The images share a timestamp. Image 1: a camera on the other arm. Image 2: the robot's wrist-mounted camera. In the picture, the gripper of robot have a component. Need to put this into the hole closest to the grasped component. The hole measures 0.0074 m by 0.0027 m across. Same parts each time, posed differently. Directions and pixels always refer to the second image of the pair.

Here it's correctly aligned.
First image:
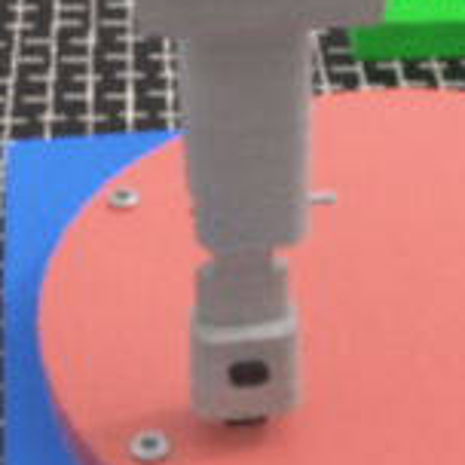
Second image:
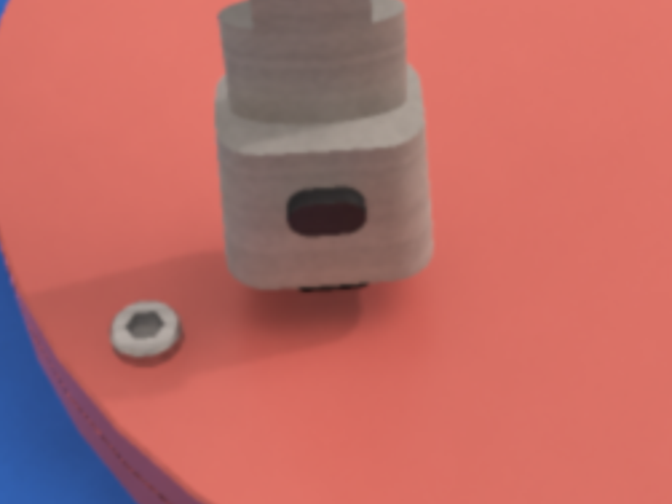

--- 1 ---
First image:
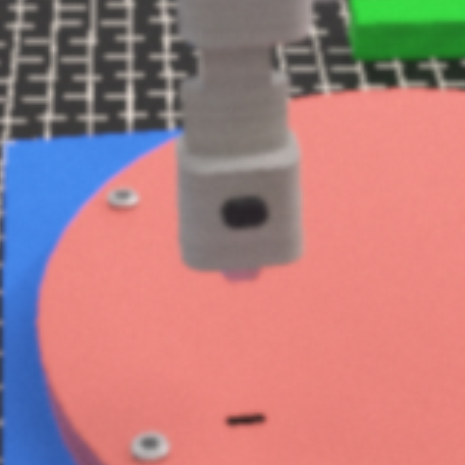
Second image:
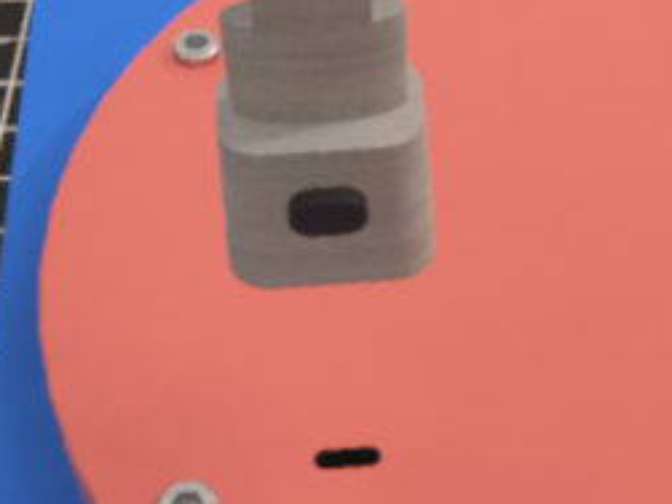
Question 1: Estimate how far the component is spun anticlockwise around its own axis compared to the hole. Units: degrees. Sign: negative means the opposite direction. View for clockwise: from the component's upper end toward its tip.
0
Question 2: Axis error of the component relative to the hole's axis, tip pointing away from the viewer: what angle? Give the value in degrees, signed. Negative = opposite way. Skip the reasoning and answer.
0
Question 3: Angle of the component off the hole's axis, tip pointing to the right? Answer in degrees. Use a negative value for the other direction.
0
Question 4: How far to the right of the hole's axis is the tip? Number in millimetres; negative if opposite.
0.0
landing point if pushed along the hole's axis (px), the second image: [347, 458]
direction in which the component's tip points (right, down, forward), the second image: [-0.01, 0.65, 0.76]
